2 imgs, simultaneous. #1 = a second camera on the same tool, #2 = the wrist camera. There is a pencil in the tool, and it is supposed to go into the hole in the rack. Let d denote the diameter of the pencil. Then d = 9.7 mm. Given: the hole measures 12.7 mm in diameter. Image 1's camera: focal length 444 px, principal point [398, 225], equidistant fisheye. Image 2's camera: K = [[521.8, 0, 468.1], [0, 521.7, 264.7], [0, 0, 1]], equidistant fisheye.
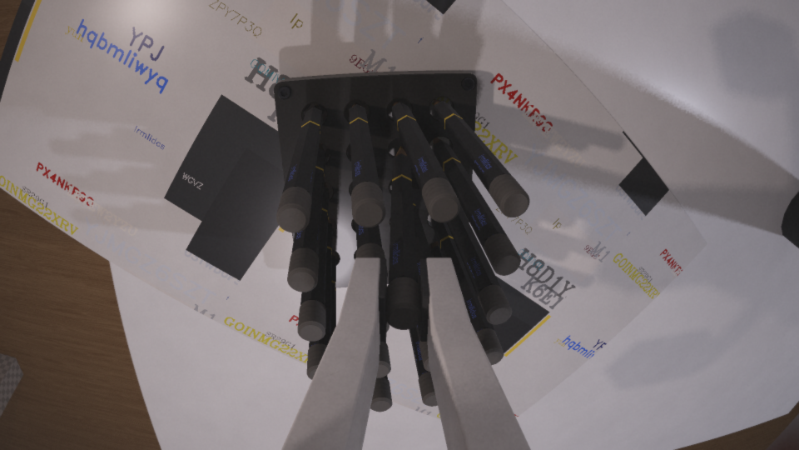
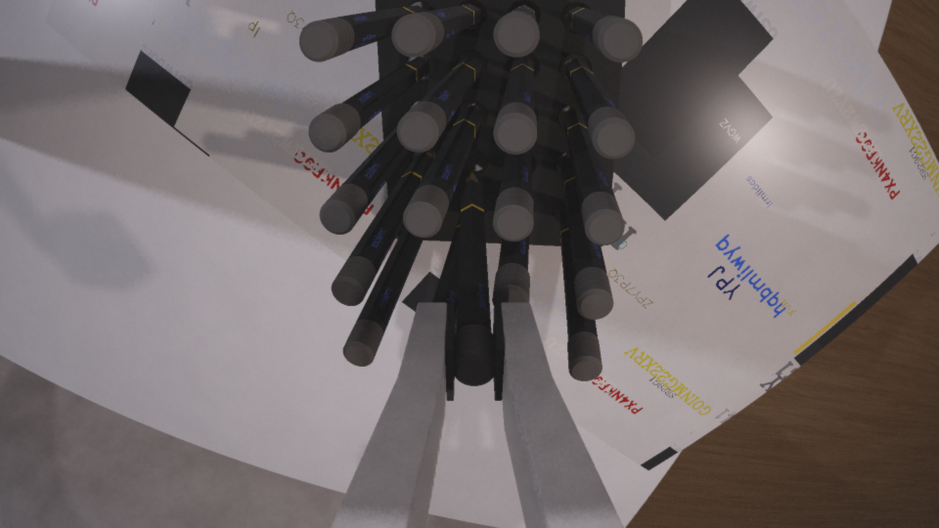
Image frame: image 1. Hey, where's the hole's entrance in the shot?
[400, 149]
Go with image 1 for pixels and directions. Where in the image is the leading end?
[401, 147]
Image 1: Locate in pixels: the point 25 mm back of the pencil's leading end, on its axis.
[401, 164]
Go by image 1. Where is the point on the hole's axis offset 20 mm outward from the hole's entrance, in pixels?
[405, 163]
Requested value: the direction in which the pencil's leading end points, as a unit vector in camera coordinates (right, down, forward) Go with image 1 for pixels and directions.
[0.00, -0.50, 0.87]
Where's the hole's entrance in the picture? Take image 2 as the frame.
[472, 162]
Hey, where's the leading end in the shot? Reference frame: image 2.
[471, 172]
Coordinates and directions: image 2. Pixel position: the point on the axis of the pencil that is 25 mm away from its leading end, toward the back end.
[471, 192]
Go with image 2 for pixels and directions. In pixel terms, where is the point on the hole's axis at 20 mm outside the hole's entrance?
[467, 177]
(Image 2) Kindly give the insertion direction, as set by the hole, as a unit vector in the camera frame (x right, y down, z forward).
[0.12, -0.49, 0.86]
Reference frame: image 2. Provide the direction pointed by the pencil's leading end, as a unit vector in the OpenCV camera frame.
[0.00, -0.50, 0.87]
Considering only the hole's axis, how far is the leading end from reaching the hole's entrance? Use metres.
0.0044 m
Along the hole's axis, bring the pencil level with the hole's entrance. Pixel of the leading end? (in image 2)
[472, 168]
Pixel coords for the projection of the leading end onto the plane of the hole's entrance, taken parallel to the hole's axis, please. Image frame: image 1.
[400, 144]
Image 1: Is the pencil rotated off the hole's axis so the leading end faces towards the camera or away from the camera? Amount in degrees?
2° away
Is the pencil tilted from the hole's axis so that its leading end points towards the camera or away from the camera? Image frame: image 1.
away
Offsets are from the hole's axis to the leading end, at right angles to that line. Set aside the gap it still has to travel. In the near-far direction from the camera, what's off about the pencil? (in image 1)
It's too near the camera.
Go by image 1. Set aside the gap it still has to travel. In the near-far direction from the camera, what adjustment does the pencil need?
Move it farther from the camera.
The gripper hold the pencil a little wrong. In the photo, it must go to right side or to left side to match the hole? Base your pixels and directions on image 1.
Left side
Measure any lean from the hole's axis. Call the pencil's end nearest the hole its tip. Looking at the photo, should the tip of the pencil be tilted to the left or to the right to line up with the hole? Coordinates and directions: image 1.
To the left.
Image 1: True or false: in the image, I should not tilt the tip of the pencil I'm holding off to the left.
False
